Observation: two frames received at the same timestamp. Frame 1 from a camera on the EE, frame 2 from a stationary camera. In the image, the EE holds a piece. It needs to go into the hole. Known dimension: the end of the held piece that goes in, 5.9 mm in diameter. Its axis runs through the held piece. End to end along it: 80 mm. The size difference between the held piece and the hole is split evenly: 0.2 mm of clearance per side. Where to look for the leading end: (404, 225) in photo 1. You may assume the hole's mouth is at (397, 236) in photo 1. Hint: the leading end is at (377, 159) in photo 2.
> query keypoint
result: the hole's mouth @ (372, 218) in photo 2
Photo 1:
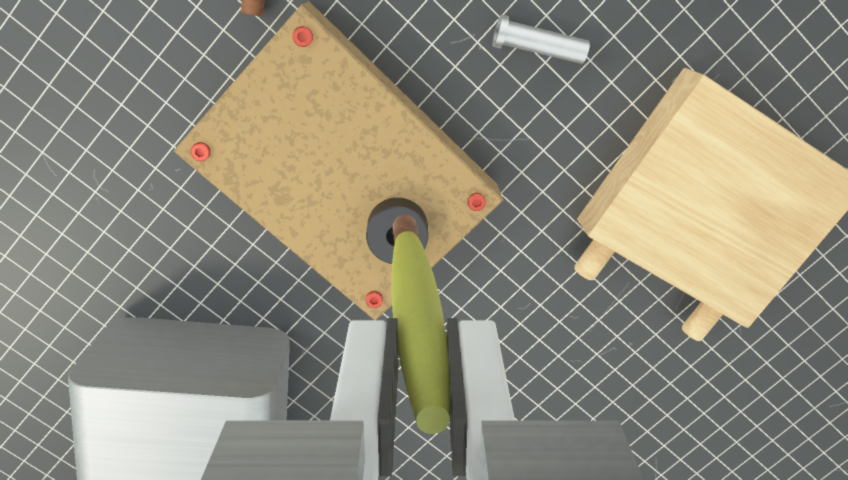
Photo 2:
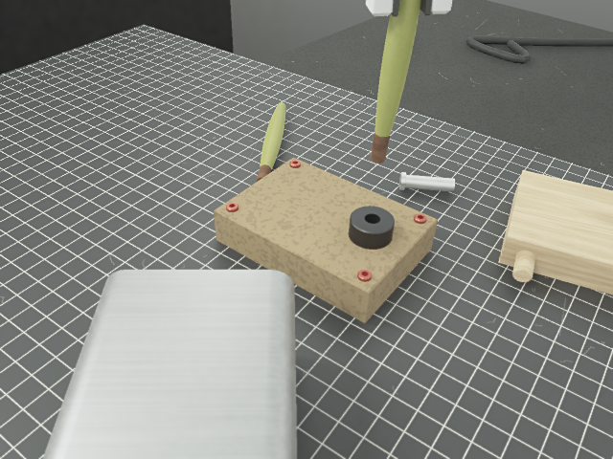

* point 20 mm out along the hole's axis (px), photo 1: (396, 265)
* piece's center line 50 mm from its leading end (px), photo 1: (418, 321)
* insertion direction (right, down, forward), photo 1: [-0.02, -0.37, 0.93]
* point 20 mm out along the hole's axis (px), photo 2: (378, 175)
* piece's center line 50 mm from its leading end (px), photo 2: (402, 26)
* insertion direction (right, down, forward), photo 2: [-0.03, 0.77, 0.64]
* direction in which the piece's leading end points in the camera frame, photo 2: [-0.08, 0.77, 0.63]
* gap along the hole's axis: 20.1 mm
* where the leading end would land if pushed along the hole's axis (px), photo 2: (372, 202)
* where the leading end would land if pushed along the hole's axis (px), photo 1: (405, 200)
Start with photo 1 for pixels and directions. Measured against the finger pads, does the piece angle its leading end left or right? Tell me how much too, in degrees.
left, 4 degrees
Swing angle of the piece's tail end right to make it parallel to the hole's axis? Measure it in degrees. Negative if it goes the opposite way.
-3
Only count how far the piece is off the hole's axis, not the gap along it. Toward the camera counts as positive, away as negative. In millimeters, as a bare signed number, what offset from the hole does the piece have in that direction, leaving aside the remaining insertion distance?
10.6
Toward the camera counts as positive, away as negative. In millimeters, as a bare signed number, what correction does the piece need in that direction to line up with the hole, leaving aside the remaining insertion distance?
-10.6
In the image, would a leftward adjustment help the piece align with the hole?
Yes
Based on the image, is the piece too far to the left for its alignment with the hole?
No
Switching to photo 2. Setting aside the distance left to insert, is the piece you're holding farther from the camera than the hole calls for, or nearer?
Farther
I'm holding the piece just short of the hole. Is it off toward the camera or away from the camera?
It's off away from the camera.
